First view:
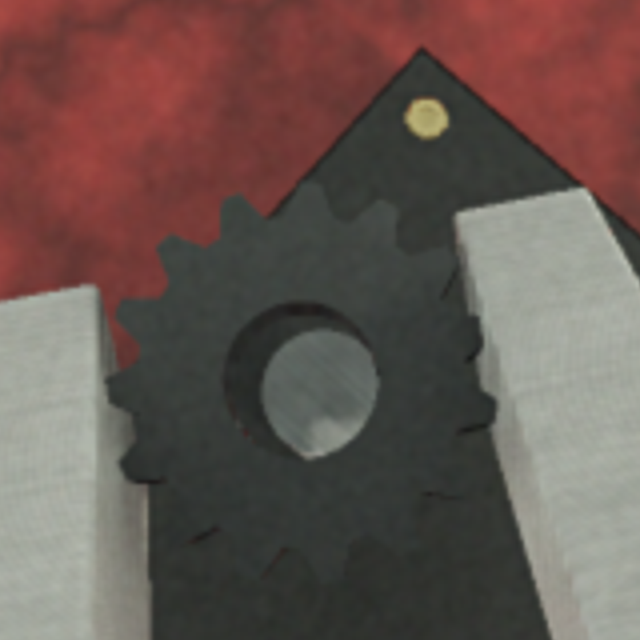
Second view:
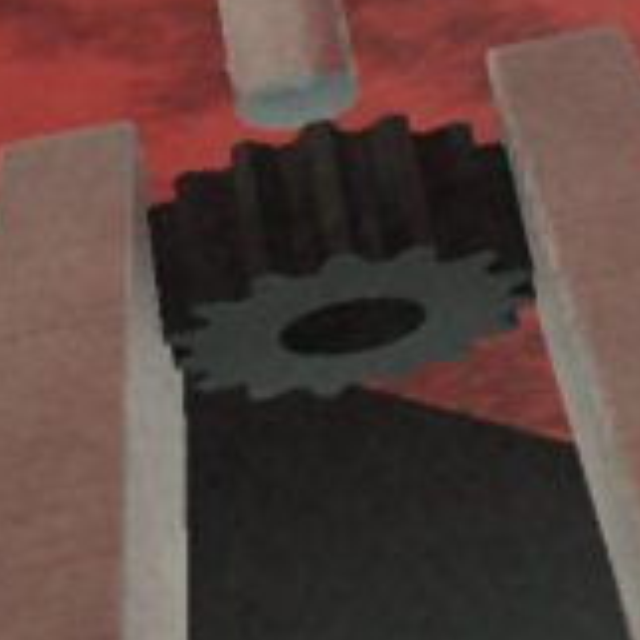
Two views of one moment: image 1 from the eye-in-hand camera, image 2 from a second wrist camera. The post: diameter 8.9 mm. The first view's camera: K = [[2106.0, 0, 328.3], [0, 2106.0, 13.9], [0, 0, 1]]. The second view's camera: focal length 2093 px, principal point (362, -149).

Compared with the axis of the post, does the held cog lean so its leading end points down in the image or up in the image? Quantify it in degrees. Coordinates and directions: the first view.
0 degrees
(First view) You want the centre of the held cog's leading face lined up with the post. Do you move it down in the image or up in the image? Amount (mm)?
up, 0.2 mm
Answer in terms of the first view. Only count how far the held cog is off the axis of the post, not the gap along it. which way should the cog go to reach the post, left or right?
right
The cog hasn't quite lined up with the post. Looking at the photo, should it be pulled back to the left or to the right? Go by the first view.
It should be pulled back to the right.
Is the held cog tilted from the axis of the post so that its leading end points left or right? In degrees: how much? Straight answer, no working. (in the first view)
0 degrees
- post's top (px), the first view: (323, 391)
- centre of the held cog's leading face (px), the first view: (305, 388)
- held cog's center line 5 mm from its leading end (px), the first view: (302, 383)
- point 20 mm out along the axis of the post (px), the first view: (314, 372)
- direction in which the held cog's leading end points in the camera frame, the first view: [0.02, 0.24, 0.97]
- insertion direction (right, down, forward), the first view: [0.02, 0.24, 0.97]
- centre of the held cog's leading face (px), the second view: (330, 201)
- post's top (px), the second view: (297, 100)
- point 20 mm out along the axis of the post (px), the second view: (345, 371)
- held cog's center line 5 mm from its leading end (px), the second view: (342, 268)
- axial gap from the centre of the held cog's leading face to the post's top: 8.0 mm
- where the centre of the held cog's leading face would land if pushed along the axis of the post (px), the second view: (311, 97)
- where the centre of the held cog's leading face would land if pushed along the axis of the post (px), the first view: (309, 395)
